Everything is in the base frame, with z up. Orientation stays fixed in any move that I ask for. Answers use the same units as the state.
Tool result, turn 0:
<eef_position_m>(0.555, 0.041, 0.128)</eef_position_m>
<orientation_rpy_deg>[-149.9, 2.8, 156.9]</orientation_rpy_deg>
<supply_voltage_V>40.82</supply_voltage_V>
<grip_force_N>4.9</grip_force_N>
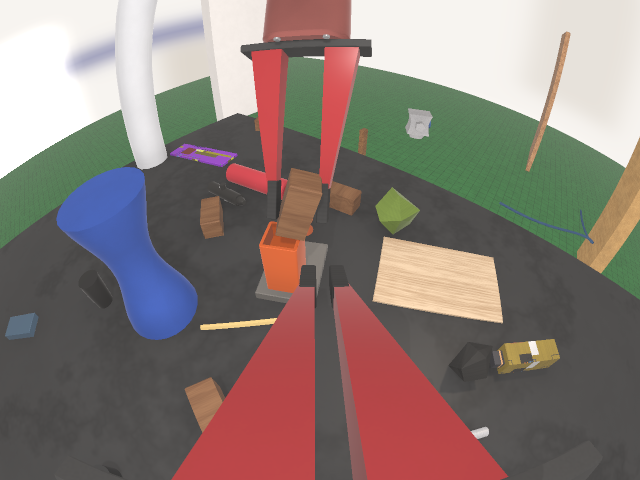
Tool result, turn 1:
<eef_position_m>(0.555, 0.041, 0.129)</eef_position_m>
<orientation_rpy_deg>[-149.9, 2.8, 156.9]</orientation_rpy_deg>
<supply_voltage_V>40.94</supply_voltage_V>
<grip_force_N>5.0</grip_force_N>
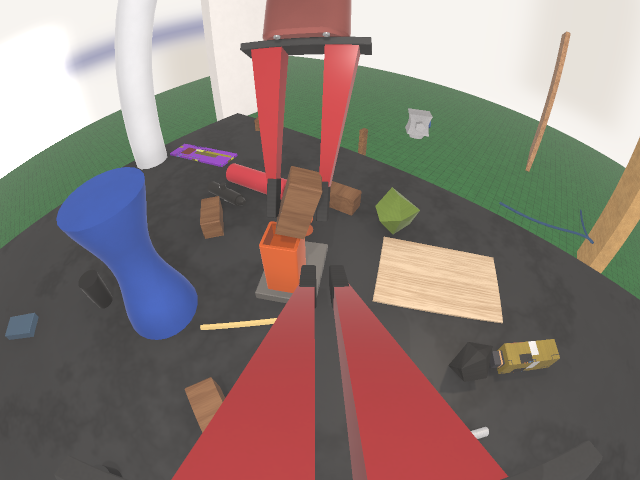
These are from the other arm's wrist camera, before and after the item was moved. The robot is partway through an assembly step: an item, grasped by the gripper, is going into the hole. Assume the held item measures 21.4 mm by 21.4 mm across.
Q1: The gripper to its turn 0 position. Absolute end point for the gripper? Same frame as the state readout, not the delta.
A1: (0.555, 0.041, 0.128)
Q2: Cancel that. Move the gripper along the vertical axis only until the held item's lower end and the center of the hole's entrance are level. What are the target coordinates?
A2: (0.555, 0.041, 0.124)
